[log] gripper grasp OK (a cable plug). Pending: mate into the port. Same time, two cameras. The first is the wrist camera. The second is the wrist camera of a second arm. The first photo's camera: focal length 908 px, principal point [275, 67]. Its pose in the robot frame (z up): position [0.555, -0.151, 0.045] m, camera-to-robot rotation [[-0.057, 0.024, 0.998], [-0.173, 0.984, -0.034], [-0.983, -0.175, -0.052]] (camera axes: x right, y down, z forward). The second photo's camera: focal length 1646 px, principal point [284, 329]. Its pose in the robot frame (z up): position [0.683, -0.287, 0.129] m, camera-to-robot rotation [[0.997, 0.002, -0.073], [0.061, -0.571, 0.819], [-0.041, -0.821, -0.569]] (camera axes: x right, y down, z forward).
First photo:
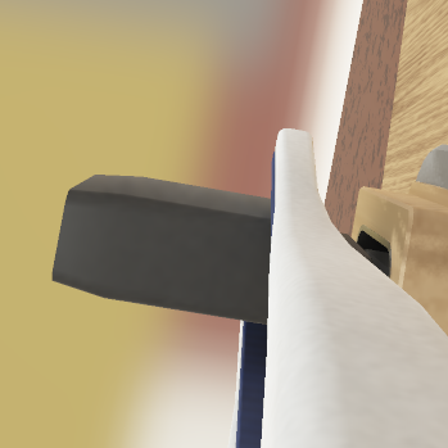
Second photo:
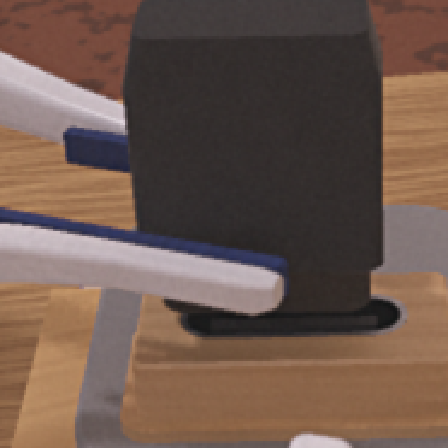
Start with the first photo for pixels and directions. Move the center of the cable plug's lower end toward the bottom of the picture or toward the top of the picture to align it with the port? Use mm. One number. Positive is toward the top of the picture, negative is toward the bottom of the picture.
+1
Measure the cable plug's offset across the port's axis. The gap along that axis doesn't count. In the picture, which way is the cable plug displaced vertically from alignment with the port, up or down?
Down
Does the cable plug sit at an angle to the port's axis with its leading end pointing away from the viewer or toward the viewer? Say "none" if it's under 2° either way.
none
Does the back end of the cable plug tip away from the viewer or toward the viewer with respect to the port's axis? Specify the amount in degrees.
0.0°
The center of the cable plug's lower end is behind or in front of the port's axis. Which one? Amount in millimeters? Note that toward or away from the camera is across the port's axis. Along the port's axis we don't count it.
in front, 3 mm
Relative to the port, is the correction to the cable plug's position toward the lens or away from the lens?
Away from the lens
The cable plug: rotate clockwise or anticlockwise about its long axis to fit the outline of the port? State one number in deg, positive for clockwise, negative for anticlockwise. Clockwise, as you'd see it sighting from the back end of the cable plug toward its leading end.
-1.4
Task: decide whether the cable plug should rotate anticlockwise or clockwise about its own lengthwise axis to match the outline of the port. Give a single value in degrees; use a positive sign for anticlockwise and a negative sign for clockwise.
+1.4
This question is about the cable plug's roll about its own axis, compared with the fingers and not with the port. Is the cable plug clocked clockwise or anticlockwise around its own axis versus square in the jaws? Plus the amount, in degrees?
anticlockwise, 19.2°
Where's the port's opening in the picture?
[369, 265]
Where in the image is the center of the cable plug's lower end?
[356, 269]
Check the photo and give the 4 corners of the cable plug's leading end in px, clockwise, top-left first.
[347, 231], [376, 261], [367, 316], [339, 275]
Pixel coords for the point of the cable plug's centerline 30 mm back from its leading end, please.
[114, 228]
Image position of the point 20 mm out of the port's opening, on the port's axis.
[213, 239]
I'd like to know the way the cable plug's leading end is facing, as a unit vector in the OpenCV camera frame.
[0.98, 0.18, 0.05]
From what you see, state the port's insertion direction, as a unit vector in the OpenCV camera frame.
[0.98, 0.18, 0.05]
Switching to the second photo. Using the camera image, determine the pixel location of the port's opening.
[293, 316]
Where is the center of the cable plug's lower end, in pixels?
[266, 299]
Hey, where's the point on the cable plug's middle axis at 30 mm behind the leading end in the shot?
[253, 57]
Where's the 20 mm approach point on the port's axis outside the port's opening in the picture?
[286, 162]
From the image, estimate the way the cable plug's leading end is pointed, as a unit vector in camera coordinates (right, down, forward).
[0.04, 0.82, 0.57]
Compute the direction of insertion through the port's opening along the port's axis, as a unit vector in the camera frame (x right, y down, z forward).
[0.04, 0.82, 0.57]
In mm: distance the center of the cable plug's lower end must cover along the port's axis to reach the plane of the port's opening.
2 mm
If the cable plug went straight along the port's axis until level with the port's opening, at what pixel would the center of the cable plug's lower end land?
[267, 314]
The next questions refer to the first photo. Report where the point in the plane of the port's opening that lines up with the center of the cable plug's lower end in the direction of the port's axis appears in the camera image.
[373, 272]
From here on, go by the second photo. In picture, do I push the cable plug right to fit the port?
Yes
